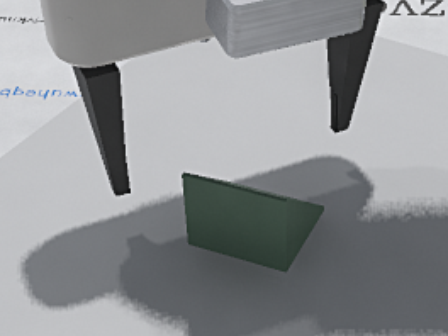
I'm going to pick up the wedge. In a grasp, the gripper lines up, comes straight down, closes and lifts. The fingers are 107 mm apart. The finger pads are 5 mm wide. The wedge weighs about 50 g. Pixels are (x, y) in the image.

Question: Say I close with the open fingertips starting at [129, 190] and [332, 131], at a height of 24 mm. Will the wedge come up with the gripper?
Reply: No.
